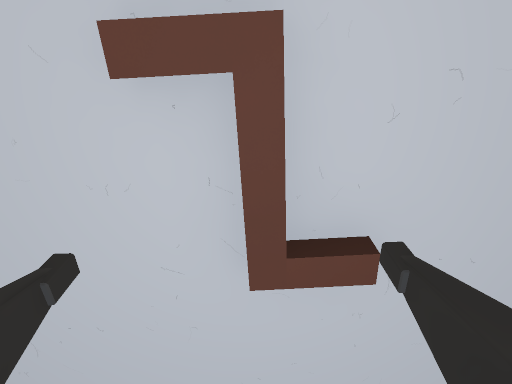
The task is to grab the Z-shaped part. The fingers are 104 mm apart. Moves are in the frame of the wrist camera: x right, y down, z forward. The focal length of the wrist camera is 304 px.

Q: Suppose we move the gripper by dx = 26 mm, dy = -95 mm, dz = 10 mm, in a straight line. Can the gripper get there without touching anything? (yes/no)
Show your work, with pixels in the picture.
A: Path of the gripper's tip: [229, 257] to [299, 0]
Height above the table: 56 mm to 8 mm
After 81 mm, a finger hits the Z-shaped part at [143, 37].
Answer: no
